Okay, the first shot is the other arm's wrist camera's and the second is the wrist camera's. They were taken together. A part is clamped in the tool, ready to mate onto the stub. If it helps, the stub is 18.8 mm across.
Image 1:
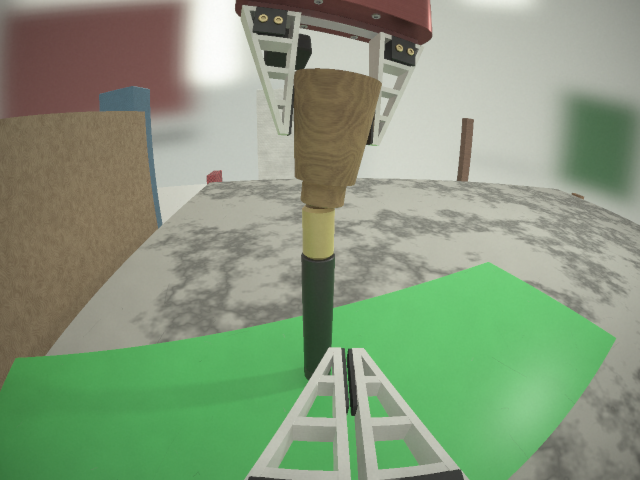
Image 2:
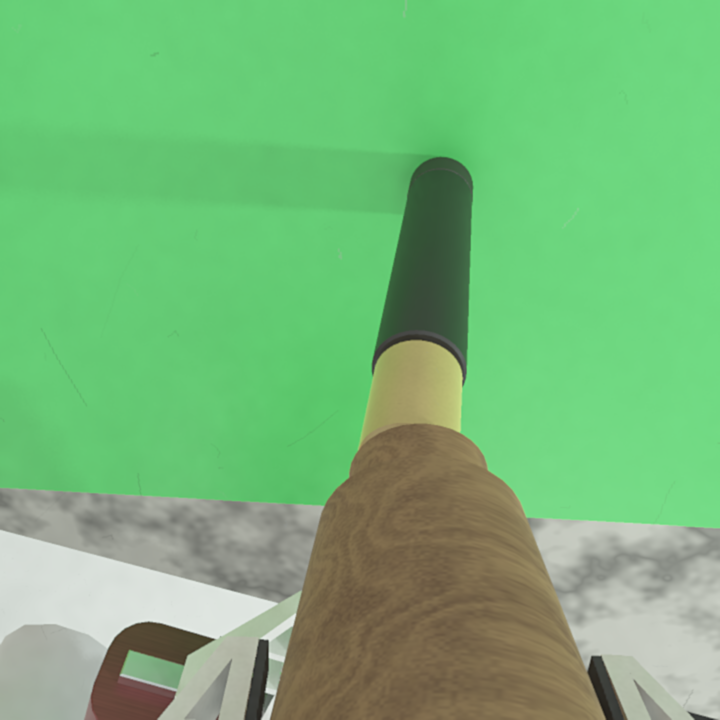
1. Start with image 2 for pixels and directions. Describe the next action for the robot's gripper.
Swing the part's back end 6.6 deg to the left, pivoting on its leading end. Move the part 2.2 mm to the left. Then guide it straight on.
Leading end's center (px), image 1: [322, 202]
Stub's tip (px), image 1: [318, 205]
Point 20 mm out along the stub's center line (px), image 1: [318, 170]
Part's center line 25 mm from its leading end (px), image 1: [327, 159]
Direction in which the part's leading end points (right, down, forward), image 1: [-0.12, 0.93, 0.36]
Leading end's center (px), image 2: [418, 475]
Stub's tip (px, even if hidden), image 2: [406, 469]
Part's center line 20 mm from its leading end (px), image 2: [423, 564]
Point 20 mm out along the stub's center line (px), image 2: [396, 554]
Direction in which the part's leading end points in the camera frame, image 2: [0.02, -0.58, 0.82]
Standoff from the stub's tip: 1.6 mm
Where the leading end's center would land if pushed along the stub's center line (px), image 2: [418, 469]
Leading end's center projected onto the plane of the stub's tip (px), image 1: [322, 204]
